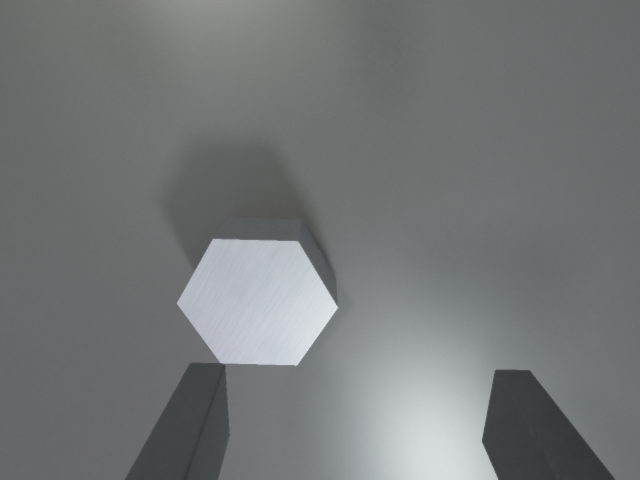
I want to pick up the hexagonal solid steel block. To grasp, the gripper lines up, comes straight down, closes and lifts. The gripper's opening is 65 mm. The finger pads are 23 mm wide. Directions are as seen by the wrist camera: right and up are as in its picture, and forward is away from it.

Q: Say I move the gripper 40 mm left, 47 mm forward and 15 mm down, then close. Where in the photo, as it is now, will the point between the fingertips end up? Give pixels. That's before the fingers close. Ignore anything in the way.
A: (233, 398)

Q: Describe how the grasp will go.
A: The fingers miss it, and close on air.
